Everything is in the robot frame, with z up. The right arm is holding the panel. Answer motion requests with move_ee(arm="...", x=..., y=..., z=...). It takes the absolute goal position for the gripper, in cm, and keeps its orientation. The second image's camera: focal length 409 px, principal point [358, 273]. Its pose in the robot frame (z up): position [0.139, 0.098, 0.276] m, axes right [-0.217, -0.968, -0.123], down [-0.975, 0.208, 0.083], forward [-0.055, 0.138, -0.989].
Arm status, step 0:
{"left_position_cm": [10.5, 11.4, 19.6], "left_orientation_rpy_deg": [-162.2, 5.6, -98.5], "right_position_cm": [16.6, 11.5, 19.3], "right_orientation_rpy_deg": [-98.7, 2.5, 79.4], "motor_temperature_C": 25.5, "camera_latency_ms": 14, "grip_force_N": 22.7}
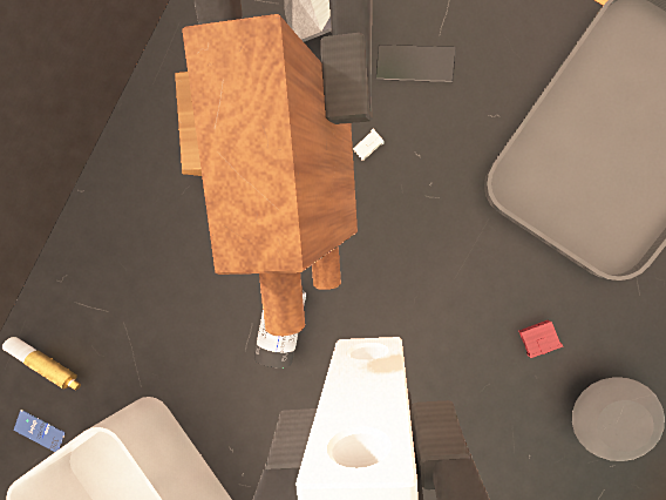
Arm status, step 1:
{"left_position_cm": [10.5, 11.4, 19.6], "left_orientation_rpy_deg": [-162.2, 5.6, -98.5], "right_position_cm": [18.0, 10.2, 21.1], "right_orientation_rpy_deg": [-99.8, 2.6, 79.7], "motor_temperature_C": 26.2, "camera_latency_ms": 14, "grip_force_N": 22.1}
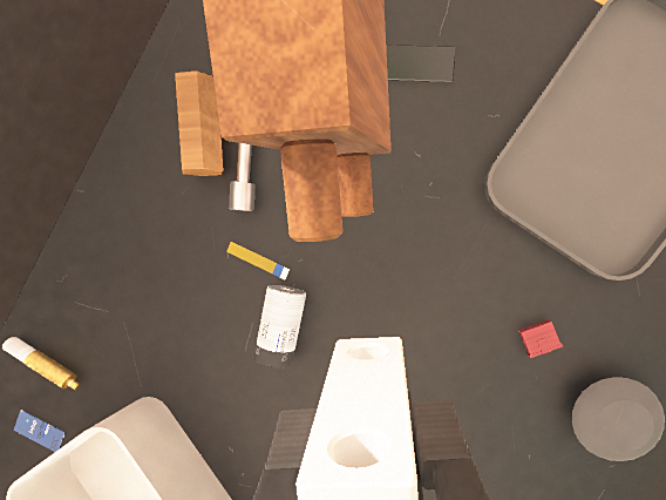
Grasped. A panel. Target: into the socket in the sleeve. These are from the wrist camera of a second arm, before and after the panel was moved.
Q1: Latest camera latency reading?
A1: 14 ms
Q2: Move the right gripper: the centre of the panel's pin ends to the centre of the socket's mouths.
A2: move_ee(arm="right", x=15.1, y=10.5, z=21.0)
